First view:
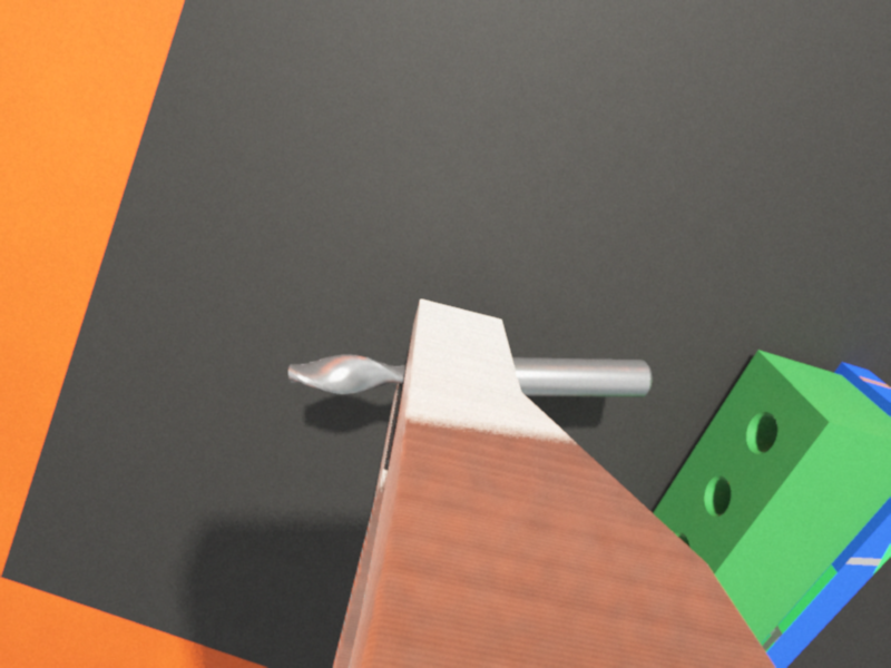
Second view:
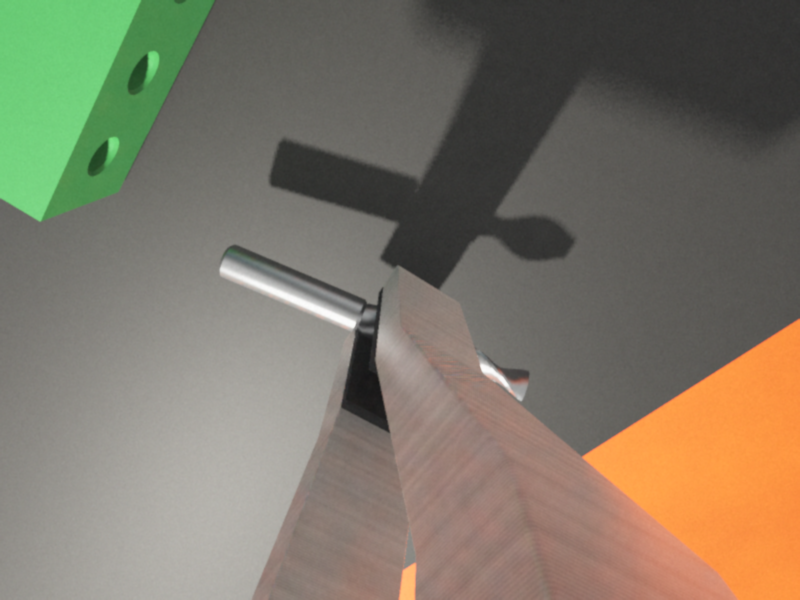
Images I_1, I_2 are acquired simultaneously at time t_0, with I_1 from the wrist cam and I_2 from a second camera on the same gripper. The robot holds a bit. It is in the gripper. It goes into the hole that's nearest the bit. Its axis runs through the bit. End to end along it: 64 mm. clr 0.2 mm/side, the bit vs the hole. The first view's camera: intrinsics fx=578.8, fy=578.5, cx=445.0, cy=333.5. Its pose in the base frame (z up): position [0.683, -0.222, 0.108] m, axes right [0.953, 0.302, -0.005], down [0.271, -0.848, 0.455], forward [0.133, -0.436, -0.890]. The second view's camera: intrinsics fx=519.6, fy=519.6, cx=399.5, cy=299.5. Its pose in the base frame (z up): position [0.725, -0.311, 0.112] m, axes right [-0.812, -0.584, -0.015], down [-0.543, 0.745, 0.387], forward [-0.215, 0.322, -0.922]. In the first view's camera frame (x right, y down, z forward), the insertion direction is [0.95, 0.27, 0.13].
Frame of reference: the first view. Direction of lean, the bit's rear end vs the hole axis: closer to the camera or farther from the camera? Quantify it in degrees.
Farther, 1 degree

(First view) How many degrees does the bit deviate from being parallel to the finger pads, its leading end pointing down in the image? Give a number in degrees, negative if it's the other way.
-11

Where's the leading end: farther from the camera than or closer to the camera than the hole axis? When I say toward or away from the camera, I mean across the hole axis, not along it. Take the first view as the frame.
Closer

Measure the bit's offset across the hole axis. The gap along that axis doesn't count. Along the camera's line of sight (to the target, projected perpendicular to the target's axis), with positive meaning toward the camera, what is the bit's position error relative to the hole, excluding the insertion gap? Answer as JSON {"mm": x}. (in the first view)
{"mm": 1.8}

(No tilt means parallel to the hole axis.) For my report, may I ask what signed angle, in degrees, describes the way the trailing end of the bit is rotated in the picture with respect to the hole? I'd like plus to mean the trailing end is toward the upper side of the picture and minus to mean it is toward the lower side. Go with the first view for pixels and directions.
-14°

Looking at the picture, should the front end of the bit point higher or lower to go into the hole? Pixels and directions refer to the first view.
lower
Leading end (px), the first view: (645, 378)
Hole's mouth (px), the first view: (761, 432)
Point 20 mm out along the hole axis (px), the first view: (668, 406)
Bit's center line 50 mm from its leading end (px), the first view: (372, 374)
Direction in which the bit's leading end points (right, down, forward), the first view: [0.99, 0.02, 0.11]
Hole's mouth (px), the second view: (103, 156)
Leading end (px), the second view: (225, 259)
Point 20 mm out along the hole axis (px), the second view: (202, 220)
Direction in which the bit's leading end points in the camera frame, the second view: [-0.92, -0.39, -0.04]
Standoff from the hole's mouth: 27.1 mm
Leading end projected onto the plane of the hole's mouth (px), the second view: (94, 176)
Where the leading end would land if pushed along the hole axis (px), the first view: (773, 415)
